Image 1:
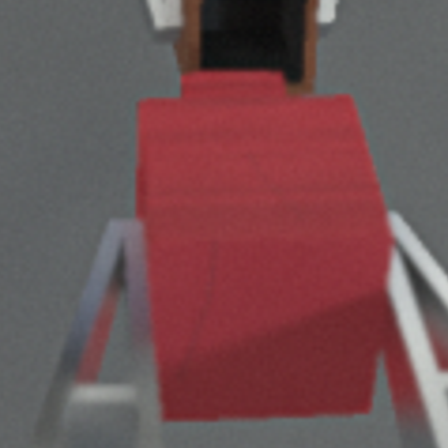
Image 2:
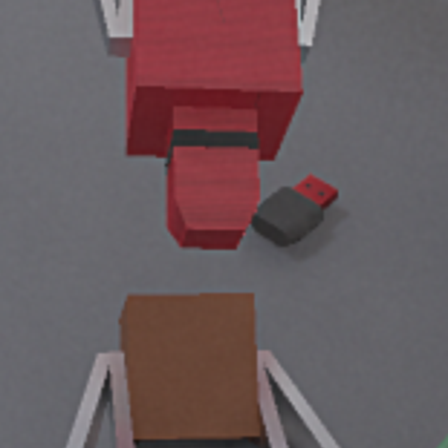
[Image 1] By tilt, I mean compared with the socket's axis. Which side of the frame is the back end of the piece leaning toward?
Left
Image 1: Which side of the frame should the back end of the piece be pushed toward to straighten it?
Right
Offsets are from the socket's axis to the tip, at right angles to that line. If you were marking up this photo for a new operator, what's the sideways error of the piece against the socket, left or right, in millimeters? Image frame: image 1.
Left, 5.5 mm
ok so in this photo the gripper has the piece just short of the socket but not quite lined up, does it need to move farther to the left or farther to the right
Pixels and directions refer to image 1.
farther to the right
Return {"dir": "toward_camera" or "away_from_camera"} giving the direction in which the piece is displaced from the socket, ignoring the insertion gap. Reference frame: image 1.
{"dir": "away_from_camera"}
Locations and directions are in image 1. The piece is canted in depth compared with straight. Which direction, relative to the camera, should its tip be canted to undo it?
Away from the camera
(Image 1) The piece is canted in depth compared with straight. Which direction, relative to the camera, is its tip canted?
Toward the camera
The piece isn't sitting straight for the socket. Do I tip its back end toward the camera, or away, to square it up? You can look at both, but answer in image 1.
Toward
